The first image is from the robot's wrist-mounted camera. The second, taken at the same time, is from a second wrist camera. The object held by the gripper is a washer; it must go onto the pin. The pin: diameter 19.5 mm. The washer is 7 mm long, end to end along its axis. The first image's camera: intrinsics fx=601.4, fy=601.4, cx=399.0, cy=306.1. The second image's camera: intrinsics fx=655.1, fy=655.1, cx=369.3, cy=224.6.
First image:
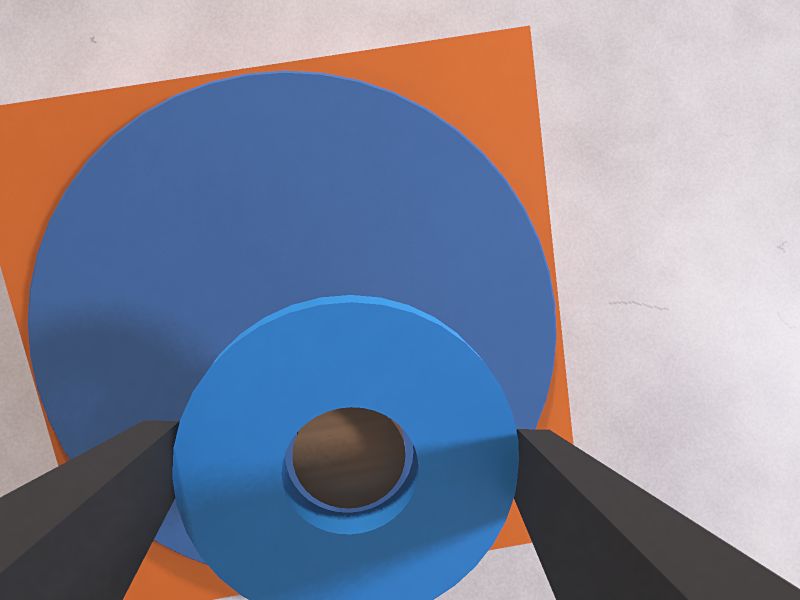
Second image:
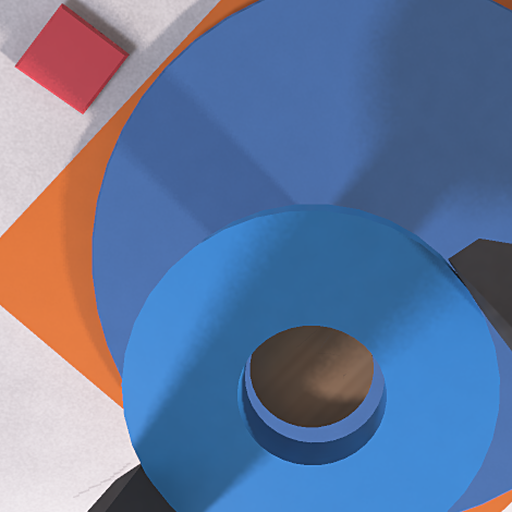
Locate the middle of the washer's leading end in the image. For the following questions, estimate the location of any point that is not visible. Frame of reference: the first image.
(350, 453)

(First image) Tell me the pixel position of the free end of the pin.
(349, 456)

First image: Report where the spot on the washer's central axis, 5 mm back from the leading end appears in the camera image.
(350, 467)

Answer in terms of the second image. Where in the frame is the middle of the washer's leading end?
(315, 378)

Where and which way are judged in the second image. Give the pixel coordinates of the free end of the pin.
(312, 369)

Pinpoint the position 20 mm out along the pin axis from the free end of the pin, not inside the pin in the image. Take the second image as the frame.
(306, 427)

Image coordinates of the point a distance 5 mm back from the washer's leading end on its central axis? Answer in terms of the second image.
(313, 391)

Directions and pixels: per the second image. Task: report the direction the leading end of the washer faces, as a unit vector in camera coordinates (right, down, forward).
[-0.02, -0.17, 0.98]

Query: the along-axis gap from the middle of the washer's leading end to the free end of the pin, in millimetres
1.2

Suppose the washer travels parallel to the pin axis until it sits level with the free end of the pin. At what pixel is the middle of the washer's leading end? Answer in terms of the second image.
(315, 375)

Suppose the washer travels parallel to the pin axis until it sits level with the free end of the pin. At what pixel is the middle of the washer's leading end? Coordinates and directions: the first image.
(350, 450)

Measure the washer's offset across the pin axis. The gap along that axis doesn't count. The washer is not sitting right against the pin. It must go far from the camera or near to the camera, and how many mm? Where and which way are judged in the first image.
Far from the camera, by 1.1 mm.

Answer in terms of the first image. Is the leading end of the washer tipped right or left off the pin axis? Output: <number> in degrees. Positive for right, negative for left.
-2

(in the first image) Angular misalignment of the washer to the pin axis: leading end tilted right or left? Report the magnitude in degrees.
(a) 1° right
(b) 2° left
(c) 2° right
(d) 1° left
b

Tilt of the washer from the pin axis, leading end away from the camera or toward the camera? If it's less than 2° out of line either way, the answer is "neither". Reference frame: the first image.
neither

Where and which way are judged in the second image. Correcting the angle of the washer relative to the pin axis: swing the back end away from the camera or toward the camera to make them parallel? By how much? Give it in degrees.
2° toward

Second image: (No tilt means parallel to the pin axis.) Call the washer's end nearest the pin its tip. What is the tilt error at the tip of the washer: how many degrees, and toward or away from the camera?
2° toward the camera

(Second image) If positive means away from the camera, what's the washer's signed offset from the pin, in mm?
+0.9 mm

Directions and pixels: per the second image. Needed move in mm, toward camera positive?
0.9 mm

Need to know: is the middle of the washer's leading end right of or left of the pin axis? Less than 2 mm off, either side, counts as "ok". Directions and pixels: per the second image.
ok
